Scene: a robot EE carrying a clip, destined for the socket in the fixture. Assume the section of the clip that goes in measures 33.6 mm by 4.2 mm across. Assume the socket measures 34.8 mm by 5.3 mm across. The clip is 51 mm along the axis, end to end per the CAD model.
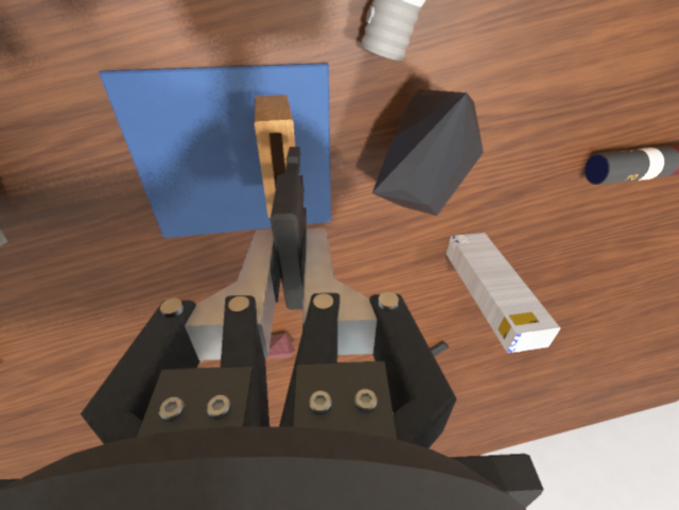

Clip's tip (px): [298, 182]
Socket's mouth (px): [279, 173]
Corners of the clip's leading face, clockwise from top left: [288, 146], [299, 146], [306, 213], [296, 214]
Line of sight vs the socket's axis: 28°
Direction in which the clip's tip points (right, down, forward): [-0.05, -0.65, 0.76]
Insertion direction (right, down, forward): [-0.18, -0.64, 0.75]
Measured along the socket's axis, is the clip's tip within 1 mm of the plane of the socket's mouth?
No
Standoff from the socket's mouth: 9.7 mm
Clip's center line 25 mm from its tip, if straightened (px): [304, 218]
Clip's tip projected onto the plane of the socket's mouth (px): [296, 171]
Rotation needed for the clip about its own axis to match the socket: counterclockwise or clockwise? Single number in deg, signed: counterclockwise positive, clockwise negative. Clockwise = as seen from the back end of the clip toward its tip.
-2
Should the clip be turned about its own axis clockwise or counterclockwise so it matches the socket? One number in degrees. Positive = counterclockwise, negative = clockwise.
-2
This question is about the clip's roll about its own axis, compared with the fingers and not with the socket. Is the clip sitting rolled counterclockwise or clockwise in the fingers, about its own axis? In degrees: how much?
2° counterclockwise
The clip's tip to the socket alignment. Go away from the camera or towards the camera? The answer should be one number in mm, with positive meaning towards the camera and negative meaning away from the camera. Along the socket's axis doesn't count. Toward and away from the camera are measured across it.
0.0
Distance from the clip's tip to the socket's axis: 7.0 mm
